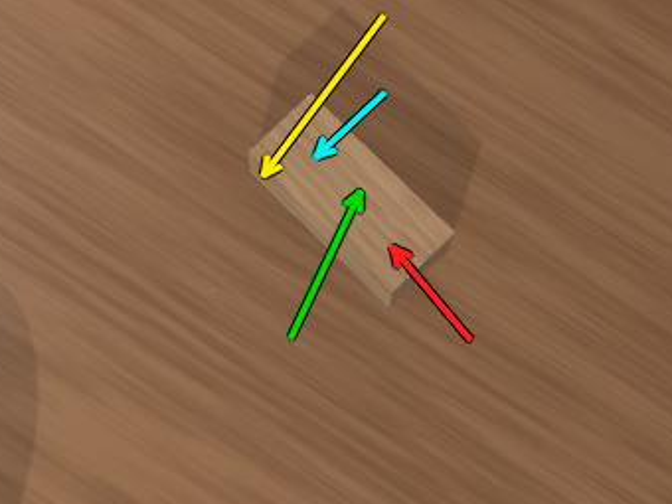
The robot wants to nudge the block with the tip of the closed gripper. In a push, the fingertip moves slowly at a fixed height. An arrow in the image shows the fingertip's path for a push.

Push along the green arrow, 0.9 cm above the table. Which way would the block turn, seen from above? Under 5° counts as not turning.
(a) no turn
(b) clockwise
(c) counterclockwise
c
